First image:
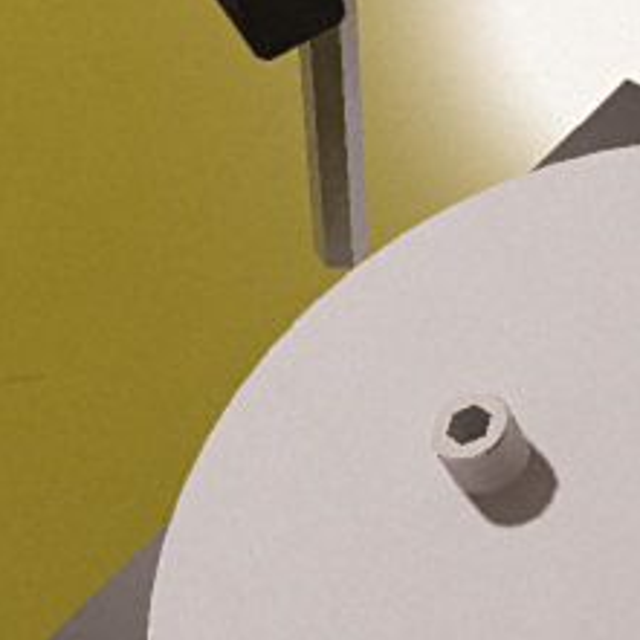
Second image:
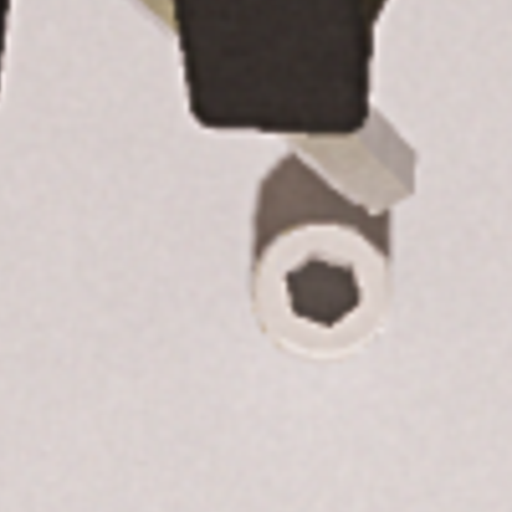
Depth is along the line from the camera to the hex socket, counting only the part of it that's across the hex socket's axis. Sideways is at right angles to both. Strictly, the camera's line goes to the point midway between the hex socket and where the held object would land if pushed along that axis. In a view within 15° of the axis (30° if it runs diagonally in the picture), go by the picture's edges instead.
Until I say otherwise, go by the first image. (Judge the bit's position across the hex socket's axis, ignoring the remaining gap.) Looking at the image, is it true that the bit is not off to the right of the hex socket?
Yes

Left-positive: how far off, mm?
1.8 mm

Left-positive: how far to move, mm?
-1.8 mm

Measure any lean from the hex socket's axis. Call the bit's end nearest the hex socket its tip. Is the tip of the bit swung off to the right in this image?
No.

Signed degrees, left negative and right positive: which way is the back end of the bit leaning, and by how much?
+19°

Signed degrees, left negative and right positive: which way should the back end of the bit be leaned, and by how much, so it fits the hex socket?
-19°

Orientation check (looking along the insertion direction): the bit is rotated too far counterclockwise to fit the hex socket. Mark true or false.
False

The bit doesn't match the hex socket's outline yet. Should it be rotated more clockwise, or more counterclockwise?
It should be rotated more counterclockwise.

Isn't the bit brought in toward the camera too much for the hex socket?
Yes
